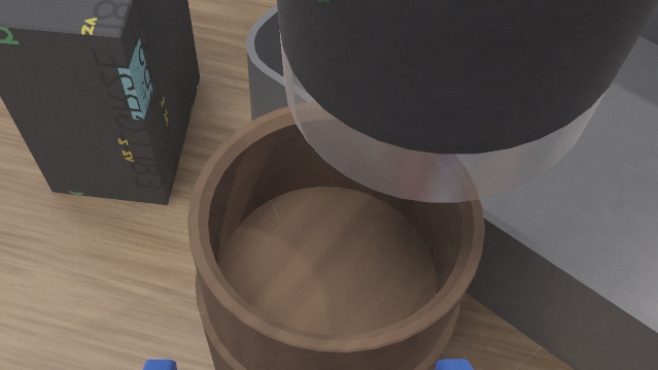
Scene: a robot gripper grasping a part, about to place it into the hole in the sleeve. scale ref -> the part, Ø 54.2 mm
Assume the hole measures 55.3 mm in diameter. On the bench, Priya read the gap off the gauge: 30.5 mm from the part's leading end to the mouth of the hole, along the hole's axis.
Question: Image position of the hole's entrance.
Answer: [334, 213]
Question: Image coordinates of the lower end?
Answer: [434, 76]
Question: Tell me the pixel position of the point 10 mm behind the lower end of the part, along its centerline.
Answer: [443, 36]
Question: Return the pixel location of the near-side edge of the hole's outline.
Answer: [308, 328]
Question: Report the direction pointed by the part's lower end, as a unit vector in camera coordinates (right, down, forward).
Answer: [0.09, 0.37, 0.93]
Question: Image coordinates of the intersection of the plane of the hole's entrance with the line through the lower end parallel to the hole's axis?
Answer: [407, 177]
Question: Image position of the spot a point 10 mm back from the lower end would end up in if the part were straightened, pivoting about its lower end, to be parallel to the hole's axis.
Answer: [446, 32]
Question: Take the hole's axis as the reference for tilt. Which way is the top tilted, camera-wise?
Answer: Toward the camera.
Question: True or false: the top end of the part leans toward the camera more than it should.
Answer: True
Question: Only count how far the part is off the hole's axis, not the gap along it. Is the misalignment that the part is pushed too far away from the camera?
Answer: Yes
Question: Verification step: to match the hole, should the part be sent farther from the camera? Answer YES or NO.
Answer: NO
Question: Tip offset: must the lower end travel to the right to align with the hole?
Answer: No
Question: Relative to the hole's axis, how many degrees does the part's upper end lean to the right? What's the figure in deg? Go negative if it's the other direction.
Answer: -2
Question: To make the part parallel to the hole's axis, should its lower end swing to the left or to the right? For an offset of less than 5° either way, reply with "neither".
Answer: neither
